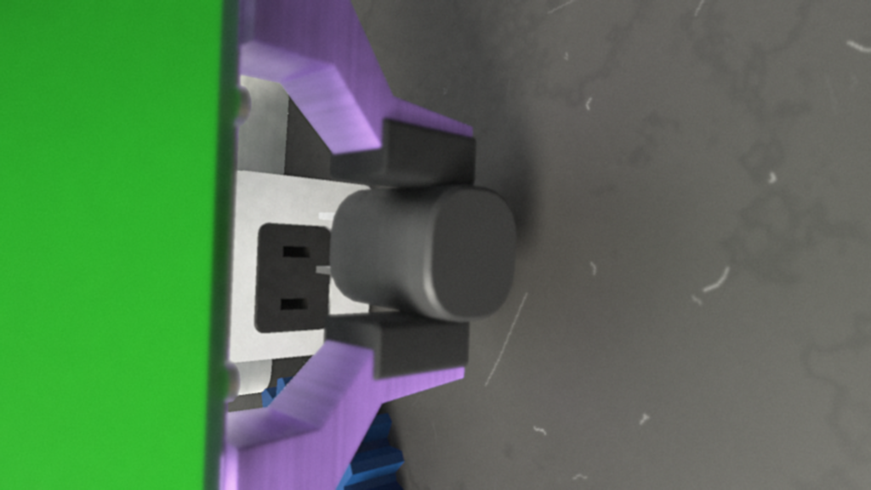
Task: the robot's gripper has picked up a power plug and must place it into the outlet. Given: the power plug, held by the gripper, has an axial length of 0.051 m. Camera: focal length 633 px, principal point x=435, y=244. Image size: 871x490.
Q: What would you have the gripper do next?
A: Swing the power plug's back end 2 deg away from the viewer, pivoting on its tip. Move the power plug 9.1 mm toward the bottom of the picture and 4.1 mm toward the viewer. Then slide it straight in.
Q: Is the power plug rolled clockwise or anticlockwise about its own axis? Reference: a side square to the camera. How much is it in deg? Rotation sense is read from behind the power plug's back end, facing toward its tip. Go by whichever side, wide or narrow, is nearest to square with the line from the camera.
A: anticlockwise, 2 deg
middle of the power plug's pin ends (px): x=328, y=243
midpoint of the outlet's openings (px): x=295, y=278
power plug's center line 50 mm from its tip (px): x=472, y=253
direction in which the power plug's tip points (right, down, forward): [-0.65, -0.04, 0.76]
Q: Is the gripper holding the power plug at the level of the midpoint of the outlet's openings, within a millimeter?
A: no
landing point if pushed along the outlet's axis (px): x=313, y=242
